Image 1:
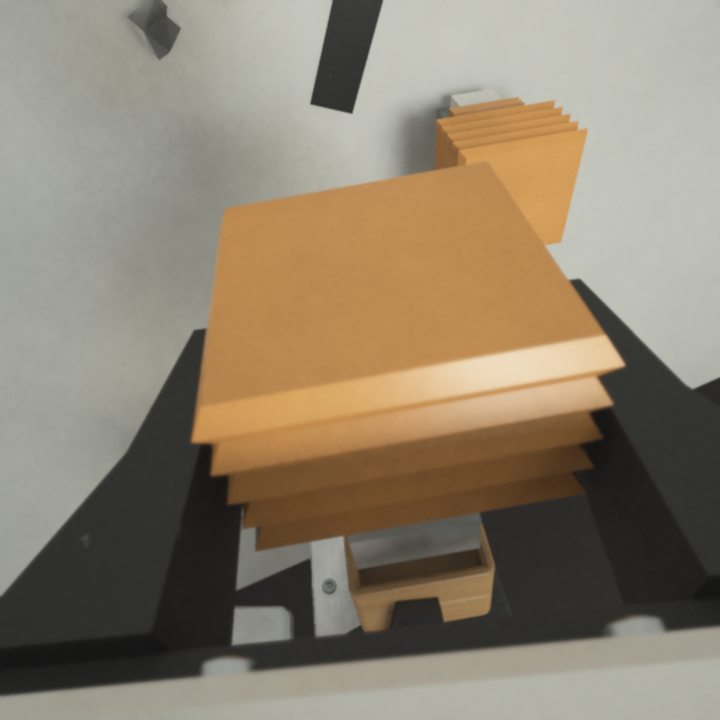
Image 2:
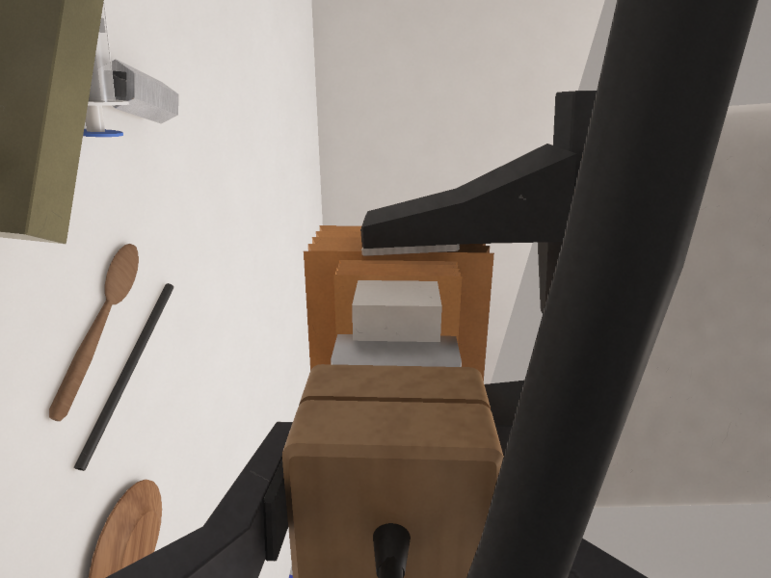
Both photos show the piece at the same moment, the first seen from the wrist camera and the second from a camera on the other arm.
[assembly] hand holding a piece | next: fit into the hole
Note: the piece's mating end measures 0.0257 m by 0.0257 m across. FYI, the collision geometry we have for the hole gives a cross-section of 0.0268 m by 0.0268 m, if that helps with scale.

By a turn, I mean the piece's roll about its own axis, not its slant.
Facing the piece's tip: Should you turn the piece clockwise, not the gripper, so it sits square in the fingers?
No
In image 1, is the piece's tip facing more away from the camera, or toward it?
Away
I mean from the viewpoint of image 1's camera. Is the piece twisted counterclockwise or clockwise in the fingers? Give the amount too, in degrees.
4.0° counterclockwise
